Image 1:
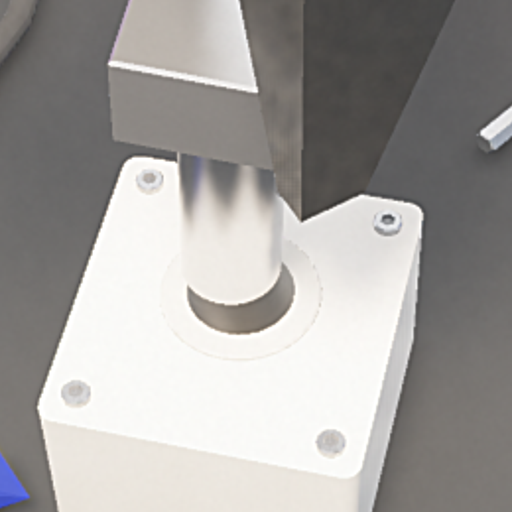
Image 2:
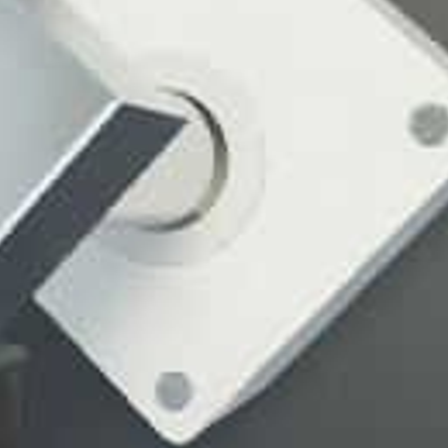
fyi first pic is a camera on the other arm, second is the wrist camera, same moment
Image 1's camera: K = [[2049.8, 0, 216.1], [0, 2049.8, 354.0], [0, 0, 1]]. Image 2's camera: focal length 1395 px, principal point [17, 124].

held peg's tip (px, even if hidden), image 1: [230, 268]
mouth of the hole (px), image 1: [240, 290]
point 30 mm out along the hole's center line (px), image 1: [235, 175]
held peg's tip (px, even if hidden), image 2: [151, 158]
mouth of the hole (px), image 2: [158, 159]
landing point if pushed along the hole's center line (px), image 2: [172, 156]
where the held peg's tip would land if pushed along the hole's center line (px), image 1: [232, 296]
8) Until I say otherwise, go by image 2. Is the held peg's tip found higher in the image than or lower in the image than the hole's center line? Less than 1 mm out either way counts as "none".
none
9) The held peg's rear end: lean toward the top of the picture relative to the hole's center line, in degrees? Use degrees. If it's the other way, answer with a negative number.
4.1
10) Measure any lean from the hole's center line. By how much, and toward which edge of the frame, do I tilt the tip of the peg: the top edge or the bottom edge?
4.1° toward the top edge
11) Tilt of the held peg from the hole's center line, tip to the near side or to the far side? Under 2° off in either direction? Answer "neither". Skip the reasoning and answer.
neither
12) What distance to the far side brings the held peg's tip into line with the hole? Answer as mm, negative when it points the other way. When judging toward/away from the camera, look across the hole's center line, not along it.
2
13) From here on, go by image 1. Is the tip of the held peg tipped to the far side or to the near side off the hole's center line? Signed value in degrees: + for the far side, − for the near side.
3.7
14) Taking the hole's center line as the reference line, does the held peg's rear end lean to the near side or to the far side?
near side
